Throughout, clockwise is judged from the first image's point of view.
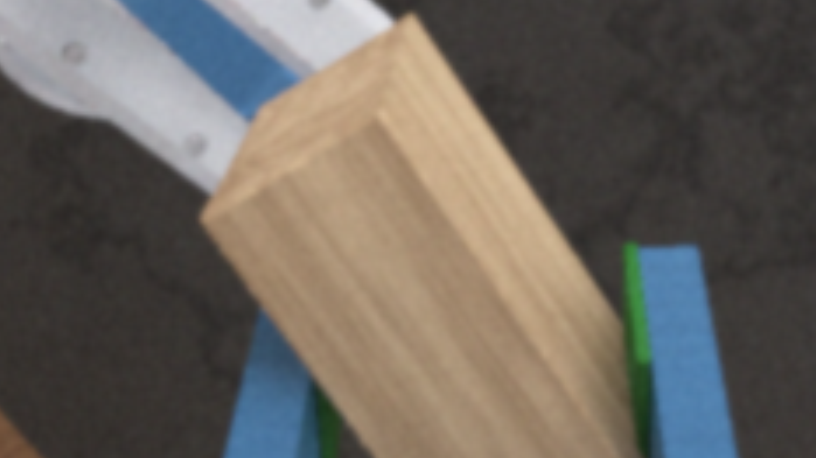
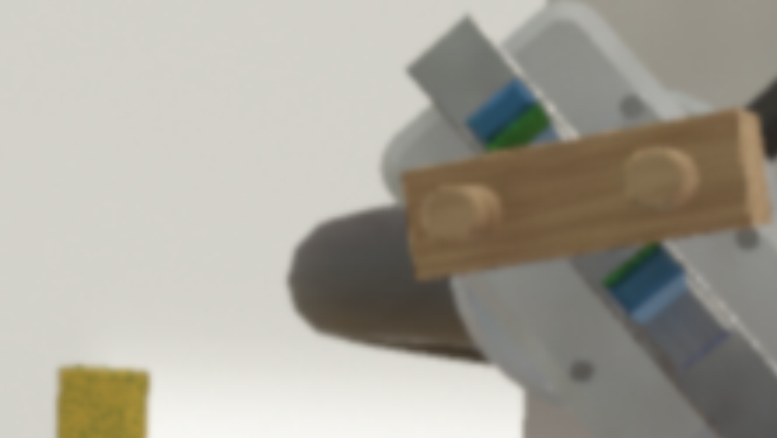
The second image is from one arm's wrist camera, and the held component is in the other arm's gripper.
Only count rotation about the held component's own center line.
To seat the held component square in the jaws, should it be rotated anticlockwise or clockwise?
clockwise

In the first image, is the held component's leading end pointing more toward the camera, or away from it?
away
